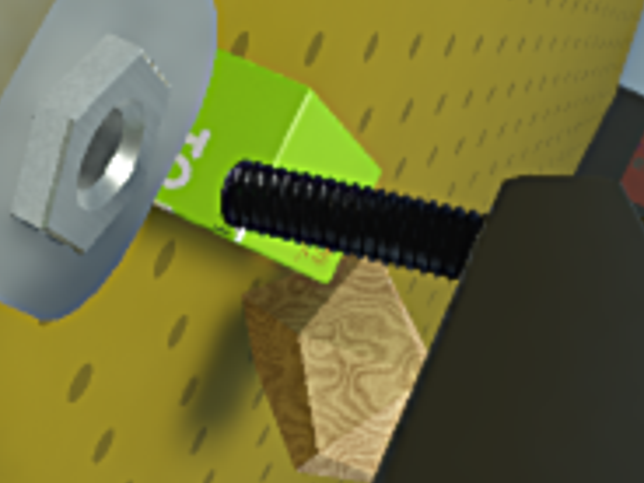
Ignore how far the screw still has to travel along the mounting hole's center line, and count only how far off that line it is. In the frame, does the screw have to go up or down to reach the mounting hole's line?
It has to go down in the frame.
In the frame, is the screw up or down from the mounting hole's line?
It's up from the line in the frame.
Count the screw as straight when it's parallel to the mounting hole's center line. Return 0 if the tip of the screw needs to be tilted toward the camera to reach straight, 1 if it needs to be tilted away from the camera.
0
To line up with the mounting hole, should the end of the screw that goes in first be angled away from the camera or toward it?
toward
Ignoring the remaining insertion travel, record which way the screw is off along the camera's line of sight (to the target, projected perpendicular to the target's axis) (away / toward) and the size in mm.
Away, 2.6 mm
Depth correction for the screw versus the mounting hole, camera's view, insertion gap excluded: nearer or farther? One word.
nearer
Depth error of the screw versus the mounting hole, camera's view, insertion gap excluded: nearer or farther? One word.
farther
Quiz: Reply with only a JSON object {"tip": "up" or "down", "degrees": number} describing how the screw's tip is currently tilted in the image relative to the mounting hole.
{"tip": "down", "degrees": 10.5}
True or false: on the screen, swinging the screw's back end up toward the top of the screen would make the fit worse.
True
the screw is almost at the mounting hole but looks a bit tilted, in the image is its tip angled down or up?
its tip is angled down.
